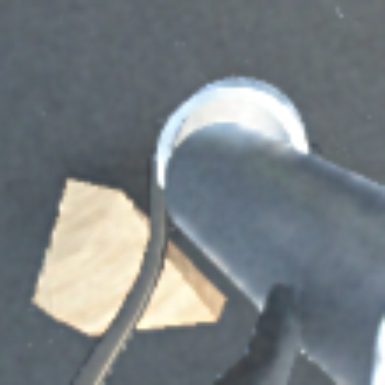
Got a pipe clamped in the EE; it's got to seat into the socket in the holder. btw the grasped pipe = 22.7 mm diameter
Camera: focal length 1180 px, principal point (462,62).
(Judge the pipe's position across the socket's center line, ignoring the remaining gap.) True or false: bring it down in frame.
False
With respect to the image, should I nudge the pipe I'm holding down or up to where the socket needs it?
up
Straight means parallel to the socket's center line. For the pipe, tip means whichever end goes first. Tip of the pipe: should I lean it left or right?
Right.
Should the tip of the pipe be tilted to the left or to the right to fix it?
The tip should be tilted to the right.
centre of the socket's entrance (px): (232,160)
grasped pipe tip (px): (224,182)
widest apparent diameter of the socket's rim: 127 px
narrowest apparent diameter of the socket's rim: 123 px
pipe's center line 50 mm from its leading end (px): (301,235)
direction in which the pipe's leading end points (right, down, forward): [-0.41, -0.06, 0.91]
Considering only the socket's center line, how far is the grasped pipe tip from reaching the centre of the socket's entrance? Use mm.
Hard to tell when looking along the axis: roughly 3 to 28 mm. A side view would help.
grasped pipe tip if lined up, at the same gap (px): (229,168)
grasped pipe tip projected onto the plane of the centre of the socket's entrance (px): (228,173)
